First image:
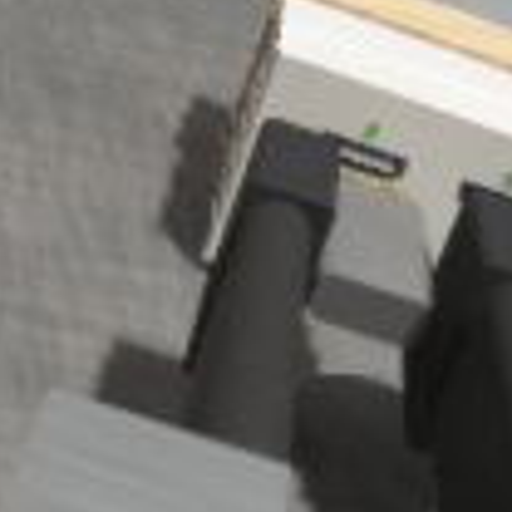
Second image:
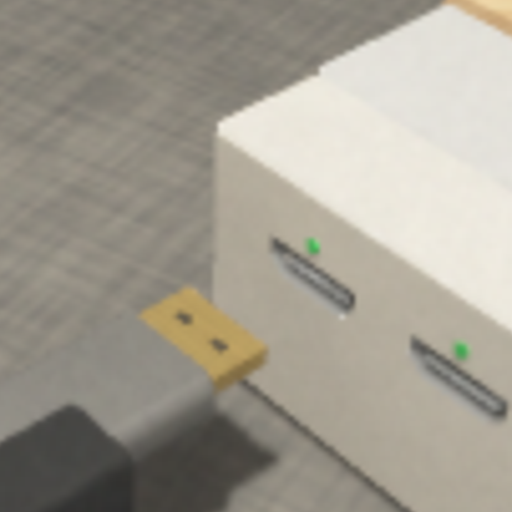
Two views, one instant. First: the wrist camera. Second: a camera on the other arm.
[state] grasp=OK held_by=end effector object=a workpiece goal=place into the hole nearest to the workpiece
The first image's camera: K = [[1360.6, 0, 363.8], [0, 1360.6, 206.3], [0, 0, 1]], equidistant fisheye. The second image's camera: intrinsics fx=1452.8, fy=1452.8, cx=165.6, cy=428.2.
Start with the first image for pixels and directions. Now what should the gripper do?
It's lined up and straight, so slide it straight in.
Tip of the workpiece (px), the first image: (362, 187)
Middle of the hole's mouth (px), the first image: (360, 159)
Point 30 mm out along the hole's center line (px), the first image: (362, 224)
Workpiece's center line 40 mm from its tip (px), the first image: (368, 293)
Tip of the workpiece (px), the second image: (228, 329)
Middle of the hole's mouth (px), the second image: (310, 280)
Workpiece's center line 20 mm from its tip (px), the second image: (95, 407)
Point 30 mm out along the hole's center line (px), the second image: (118, 390)
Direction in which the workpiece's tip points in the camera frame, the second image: [0.76, -0.47, 0.44]
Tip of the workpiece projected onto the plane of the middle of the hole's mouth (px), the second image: (311, 281)
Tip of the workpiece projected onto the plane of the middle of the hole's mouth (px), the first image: (361, 160)
